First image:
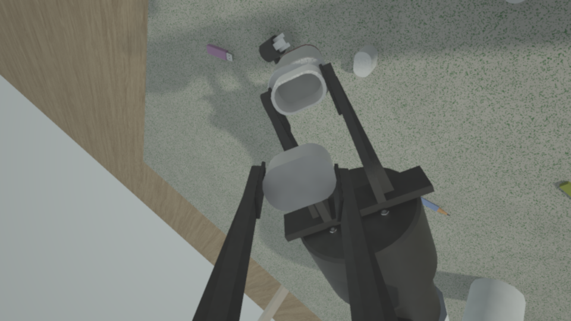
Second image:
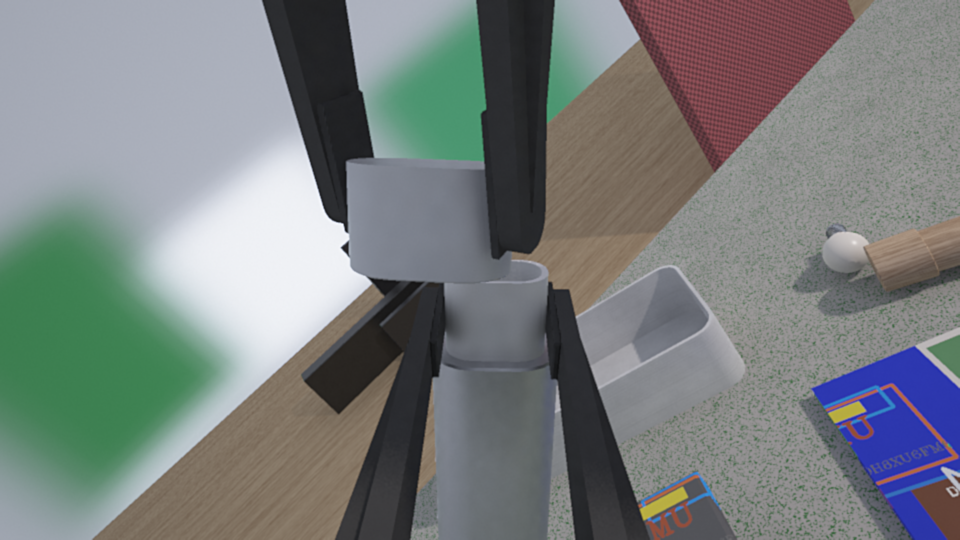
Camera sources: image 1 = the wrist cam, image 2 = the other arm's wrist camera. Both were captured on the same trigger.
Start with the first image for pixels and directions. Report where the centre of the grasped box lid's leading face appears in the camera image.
x=300, y=168
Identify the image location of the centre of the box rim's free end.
x=298, y=93
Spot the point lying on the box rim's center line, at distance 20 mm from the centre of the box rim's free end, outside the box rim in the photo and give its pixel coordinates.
x=297, y=103
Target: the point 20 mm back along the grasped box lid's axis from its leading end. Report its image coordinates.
x=298, y=183
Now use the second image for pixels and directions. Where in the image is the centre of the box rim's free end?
x=496, y=270
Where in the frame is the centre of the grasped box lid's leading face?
x=431, y=266
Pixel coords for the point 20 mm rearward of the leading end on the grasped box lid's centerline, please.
x=432, y=165
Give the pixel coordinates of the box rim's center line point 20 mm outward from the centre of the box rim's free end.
x=497, y=196
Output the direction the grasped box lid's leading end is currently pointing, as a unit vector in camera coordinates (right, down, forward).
[-0.03, 0.96, 0.26]
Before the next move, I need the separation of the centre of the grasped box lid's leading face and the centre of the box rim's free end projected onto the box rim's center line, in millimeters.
12.8 mm
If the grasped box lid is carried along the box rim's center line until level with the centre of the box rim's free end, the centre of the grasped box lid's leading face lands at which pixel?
x=433, y=323
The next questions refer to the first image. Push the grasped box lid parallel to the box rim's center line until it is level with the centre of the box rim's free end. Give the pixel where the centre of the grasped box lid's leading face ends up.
x=300, y=158
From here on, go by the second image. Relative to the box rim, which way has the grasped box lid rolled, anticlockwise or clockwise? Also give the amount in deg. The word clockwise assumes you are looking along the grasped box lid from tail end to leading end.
clockwise, 2°
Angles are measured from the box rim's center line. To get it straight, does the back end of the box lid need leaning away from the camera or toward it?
Toward the camera
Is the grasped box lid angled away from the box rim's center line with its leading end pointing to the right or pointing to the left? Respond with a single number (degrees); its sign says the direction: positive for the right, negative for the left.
-2
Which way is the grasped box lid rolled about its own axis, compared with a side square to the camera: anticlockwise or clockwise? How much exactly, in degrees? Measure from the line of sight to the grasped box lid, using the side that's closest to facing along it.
clockwise, 9°
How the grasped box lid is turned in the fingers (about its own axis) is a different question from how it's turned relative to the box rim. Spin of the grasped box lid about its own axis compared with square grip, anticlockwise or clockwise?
anticlockwise
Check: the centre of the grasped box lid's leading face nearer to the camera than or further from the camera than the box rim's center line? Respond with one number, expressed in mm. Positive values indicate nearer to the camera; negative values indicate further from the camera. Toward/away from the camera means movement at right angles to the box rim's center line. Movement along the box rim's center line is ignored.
30.7
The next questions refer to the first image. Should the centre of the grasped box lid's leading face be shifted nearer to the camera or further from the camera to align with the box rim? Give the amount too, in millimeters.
nearer, 34.0 mm
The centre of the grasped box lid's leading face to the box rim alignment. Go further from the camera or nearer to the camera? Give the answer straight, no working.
nearer
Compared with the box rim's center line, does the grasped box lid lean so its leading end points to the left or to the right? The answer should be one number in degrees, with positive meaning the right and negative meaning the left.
1
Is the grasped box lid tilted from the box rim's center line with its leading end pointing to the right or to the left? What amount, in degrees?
right, 1°
